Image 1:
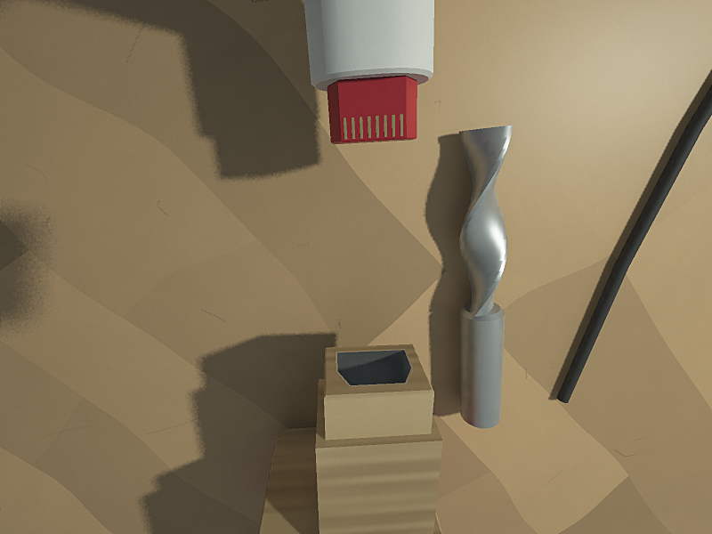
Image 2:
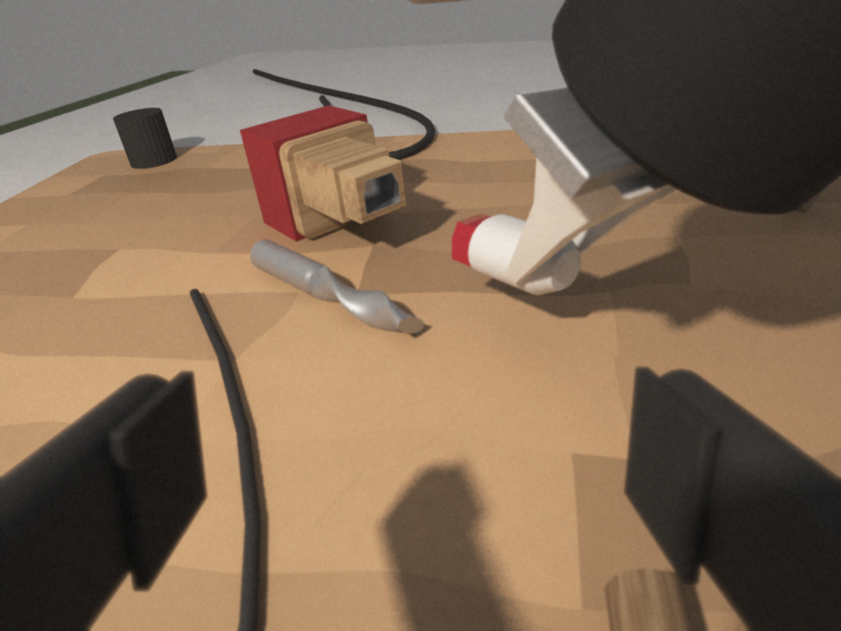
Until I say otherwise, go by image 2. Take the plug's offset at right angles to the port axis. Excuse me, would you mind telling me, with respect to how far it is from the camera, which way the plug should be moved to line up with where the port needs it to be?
Nearer the camera
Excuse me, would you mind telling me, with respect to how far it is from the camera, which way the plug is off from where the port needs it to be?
Too far from the camera
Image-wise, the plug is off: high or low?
Low
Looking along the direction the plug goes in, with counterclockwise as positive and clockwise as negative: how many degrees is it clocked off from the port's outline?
-7°
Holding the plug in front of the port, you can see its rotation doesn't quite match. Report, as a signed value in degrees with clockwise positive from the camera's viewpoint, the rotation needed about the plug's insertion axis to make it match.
-7 degrees
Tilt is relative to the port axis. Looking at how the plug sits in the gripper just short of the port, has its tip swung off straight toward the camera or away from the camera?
Its tip has swung 3° toward the camera.
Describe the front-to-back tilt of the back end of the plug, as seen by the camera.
Leaning away from the camera
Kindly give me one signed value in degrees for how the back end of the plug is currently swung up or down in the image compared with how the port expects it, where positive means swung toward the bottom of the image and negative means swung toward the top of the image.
-2°
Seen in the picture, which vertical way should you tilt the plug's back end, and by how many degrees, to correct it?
Down, 2°
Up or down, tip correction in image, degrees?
Up 2°
